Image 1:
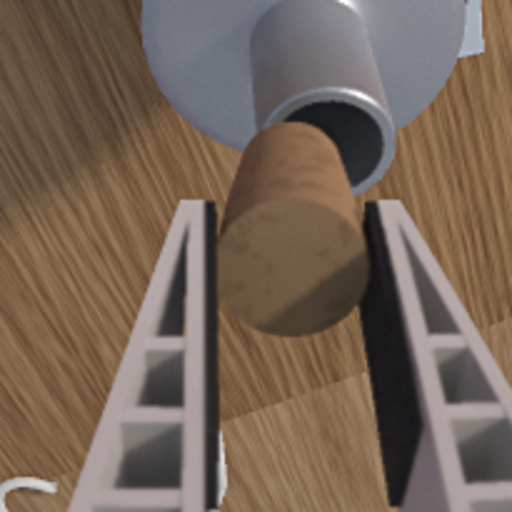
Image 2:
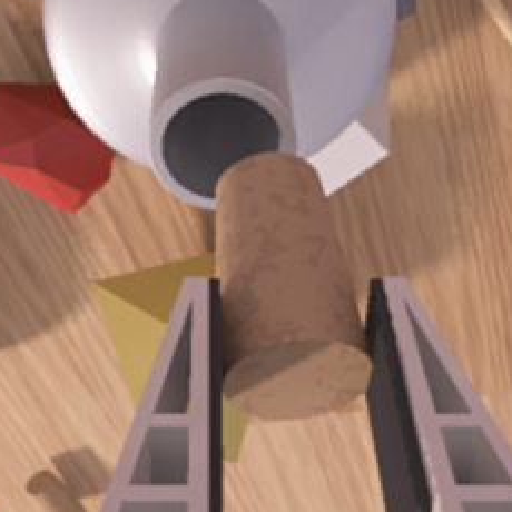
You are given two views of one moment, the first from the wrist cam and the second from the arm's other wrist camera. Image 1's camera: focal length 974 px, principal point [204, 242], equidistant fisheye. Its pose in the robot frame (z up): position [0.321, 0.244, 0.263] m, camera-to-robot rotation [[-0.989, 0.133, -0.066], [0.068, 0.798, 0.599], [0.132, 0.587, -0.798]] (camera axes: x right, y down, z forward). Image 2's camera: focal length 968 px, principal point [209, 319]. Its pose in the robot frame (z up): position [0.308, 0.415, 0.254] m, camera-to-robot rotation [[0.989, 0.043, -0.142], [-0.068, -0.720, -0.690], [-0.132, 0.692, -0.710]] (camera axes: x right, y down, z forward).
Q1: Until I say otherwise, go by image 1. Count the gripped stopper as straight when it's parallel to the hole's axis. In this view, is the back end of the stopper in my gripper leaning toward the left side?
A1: Yes
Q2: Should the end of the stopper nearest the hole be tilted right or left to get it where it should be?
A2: left
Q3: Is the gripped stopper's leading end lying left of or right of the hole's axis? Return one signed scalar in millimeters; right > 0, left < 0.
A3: -6
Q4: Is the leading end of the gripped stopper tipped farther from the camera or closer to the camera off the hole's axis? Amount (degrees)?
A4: Farther, 15°
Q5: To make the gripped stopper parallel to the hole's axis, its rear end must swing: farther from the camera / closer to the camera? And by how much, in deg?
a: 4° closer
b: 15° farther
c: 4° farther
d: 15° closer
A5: b
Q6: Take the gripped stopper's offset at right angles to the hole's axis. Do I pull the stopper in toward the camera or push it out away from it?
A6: Push it out away from the camera, 3 mm.
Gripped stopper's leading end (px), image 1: [290, 169]
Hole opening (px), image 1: [327, 149]
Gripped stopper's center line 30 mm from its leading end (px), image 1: [291, 255]
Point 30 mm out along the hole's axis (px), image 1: [347, 268]
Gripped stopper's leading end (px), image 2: [268, 190]
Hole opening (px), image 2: [222, 148]
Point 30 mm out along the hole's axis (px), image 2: [224, 263]
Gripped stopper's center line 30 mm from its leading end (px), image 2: [293, 355]
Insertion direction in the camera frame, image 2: [0.00, -0.65, 0.76]
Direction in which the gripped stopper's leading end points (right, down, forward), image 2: [-0.08, -0.81, 0.58]
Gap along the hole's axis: 9 mm
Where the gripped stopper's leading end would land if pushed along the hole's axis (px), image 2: [265, 160]
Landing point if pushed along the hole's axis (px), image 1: [286, 138]
